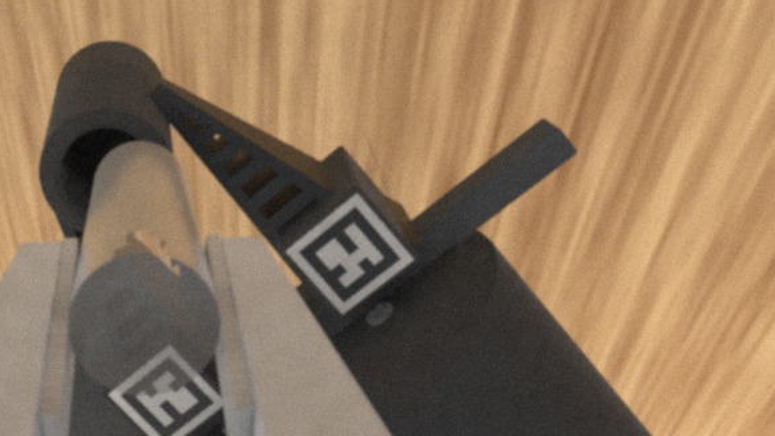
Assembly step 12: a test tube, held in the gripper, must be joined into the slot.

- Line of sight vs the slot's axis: 21°
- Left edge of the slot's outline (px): [59, 175]
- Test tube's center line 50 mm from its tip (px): [143, 281]
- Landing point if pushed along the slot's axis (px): [140, 175]
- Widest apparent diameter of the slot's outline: 95 px
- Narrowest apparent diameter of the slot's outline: 88 px
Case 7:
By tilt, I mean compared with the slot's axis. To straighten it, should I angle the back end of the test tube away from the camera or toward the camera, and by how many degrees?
Away from the camera, 10 degrees
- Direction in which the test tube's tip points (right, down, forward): [-0.04, -0.34, 0.94]
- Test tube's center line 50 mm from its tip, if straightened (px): [145, 351]
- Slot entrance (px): [107, 175]
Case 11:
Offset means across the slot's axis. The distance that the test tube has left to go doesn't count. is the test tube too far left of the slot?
no
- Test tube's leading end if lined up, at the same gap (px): [106, 186]
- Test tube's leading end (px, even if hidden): [140, 186]
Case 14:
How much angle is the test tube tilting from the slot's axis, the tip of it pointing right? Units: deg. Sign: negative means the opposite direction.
0
